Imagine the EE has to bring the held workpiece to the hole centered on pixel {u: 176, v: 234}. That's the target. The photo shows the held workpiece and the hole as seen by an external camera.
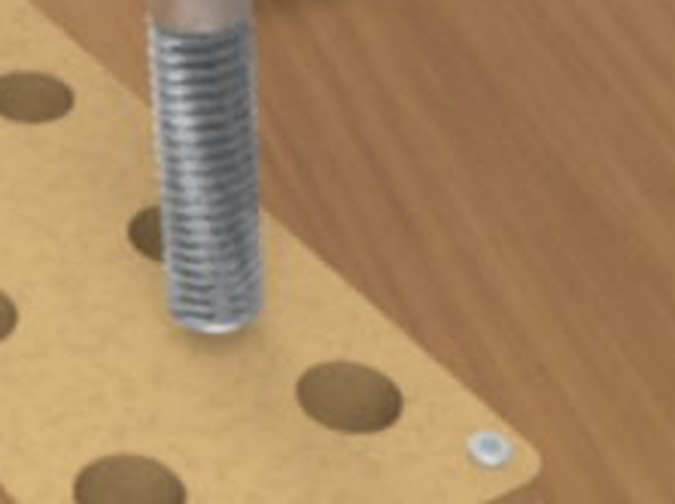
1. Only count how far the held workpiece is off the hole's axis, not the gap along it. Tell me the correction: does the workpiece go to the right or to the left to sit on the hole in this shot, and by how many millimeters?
To the left, 6 millimeters

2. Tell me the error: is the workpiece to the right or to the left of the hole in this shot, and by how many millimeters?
To the right, 6 millimeters

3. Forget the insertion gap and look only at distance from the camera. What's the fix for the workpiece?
Move it away from the camera.

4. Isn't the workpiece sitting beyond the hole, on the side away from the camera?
No

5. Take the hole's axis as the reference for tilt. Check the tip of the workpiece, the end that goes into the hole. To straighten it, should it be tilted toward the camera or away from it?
Away from it

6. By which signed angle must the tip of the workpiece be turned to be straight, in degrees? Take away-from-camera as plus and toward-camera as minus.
+9°

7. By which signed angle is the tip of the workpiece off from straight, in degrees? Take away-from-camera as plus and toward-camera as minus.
-9°

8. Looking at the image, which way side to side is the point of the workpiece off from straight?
Right
